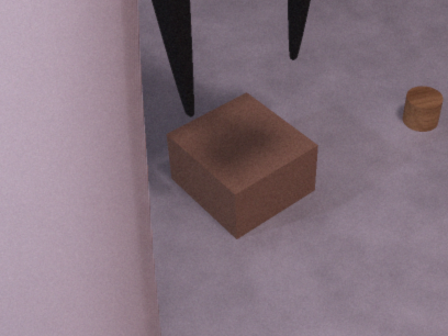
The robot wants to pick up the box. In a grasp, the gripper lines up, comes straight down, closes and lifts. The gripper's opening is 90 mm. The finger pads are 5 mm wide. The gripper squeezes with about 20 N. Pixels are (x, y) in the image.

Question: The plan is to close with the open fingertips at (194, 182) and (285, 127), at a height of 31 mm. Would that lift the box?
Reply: Yes.
